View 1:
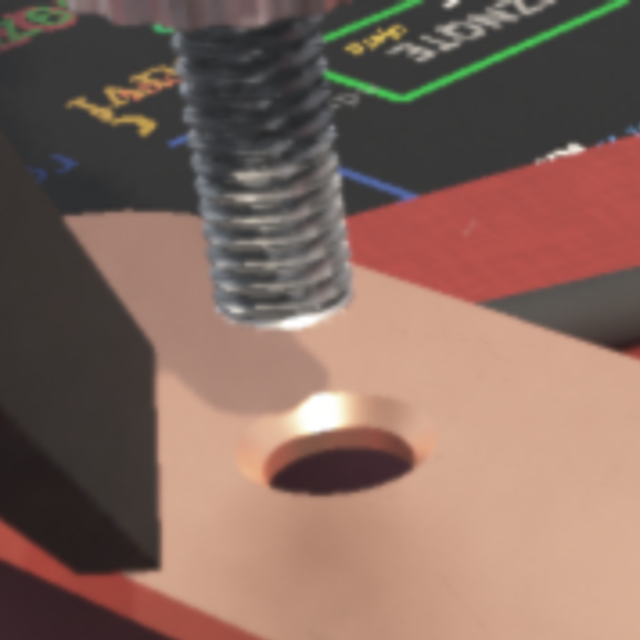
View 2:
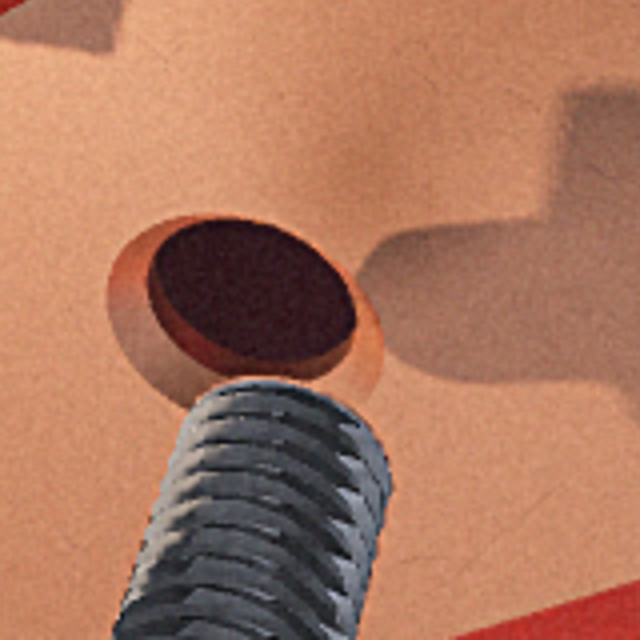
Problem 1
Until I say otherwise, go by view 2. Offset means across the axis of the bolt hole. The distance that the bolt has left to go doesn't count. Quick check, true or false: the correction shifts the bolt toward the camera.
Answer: False

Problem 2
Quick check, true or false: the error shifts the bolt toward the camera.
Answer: True

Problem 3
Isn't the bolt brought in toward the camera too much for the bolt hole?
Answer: Yes

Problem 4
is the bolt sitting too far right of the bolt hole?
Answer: yes

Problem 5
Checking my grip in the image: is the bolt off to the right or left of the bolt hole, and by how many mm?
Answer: Right, 4.5 mm

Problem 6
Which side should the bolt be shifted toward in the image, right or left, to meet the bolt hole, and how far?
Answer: Left, 4.5 mm
